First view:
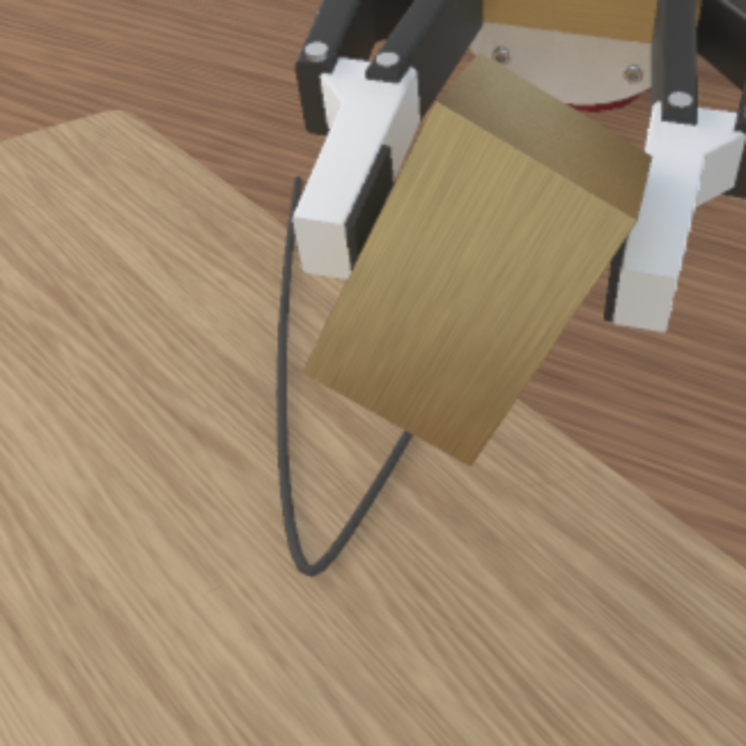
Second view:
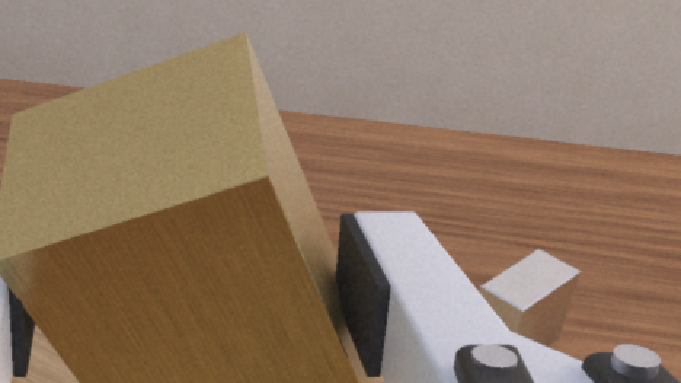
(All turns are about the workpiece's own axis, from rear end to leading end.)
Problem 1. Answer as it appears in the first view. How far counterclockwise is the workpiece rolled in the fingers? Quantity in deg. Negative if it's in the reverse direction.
-23

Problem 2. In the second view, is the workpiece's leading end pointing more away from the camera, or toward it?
Away
